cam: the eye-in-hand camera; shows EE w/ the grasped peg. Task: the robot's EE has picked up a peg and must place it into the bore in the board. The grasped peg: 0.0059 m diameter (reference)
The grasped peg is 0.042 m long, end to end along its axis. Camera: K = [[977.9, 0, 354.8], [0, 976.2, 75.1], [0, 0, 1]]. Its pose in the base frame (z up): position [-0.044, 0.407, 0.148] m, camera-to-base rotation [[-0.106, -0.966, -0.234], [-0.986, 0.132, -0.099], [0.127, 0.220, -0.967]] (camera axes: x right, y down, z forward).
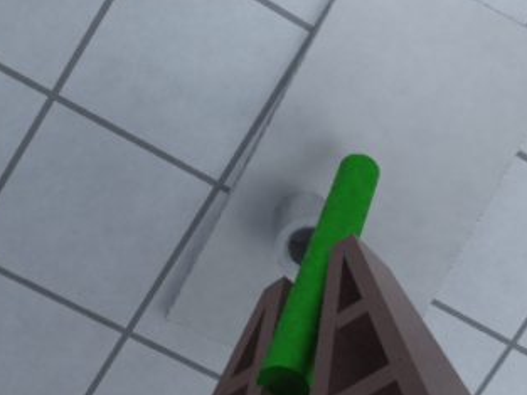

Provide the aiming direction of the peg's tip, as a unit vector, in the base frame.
[0.21, -0.34, -0.92]
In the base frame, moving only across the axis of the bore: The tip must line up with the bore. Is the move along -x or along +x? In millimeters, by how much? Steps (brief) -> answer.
Move right ≈ -10.2 mm, along [0.16, -0.99, 0.00]
Move farther from the camera ≈ 10.3 mm, along [-0.99, -0.16, 0.00]
x: -10.2 × 0.16 + 10.3 × -0.99 = -11.8 mm
Answer: -x, 11.8 mm
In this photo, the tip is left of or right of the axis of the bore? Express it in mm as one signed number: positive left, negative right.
-10.2
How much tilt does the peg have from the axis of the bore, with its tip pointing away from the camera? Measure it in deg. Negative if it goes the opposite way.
-9
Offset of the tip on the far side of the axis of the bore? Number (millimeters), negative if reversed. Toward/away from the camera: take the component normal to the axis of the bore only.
-10.3
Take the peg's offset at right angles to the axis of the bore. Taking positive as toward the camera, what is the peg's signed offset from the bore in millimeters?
+10.3 mm
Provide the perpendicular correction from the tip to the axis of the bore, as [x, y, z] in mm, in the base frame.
[-11.9, 8.4, 0.0]
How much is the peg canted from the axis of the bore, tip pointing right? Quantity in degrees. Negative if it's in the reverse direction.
+21
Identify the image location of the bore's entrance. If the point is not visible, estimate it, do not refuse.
(309, 249)
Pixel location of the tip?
(359, 171)
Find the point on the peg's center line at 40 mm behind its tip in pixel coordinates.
(289, 370)
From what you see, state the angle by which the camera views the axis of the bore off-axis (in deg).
23°
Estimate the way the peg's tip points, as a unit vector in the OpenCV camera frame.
[0.19, -0.45, 0.87]
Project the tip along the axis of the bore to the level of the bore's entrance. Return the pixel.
(357, 165)
